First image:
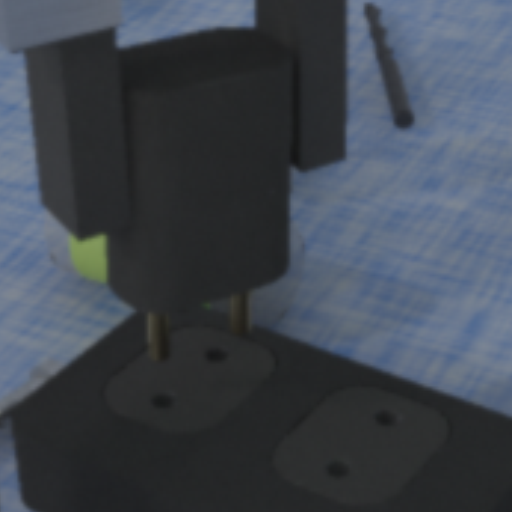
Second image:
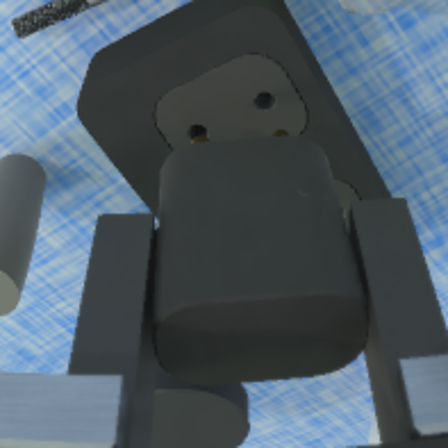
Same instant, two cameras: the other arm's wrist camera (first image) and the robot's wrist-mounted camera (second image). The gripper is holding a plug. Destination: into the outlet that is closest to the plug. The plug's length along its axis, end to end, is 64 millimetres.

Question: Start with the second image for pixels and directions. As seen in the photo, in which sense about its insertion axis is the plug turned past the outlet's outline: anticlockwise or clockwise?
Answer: clockwise

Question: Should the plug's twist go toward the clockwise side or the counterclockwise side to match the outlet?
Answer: counterclockwise

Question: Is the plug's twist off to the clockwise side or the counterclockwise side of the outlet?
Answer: clockwise

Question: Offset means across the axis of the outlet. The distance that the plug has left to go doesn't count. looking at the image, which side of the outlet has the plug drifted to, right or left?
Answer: right

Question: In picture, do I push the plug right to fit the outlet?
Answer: No

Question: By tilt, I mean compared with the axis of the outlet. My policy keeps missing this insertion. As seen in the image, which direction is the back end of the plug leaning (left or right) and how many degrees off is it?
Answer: Right, 2 degrees

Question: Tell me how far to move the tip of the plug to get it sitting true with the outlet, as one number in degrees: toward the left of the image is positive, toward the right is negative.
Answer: -2°

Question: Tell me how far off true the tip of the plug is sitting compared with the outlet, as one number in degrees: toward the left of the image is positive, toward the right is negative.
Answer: 2°
